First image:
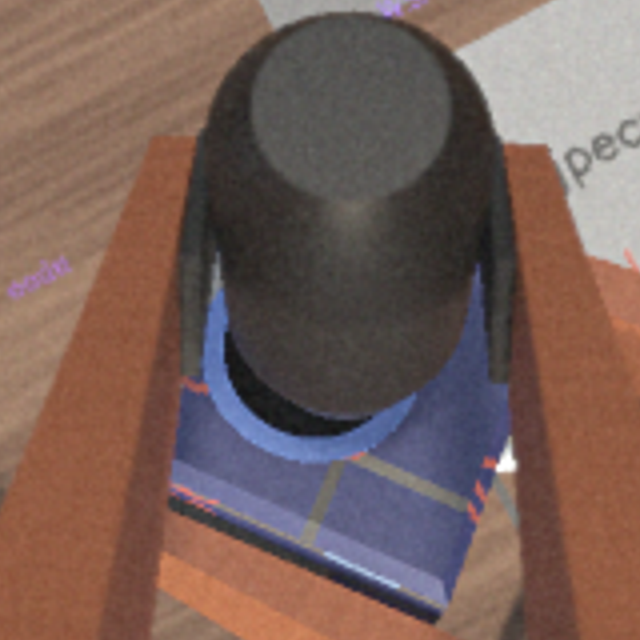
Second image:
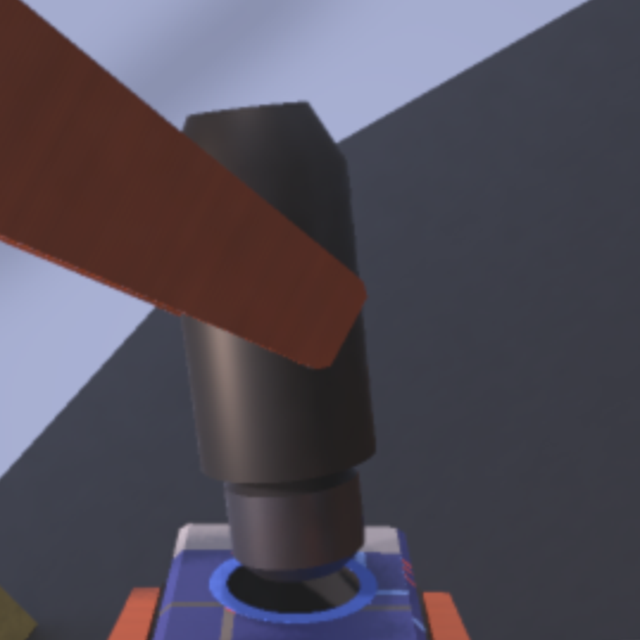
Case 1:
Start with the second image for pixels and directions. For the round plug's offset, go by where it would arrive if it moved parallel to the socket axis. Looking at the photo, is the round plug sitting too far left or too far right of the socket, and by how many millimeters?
Too far right, 1 mm
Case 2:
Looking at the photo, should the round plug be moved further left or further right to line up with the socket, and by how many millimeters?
Further left, 1 mm
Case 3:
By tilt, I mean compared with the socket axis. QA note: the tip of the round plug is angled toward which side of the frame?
Right
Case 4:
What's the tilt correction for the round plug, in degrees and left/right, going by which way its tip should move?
7° left
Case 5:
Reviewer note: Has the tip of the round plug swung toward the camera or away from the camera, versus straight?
The tip has swung 5° toward the camera.
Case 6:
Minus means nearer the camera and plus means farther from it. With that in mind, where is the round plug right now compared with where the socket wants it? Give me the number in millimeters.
-3 mm
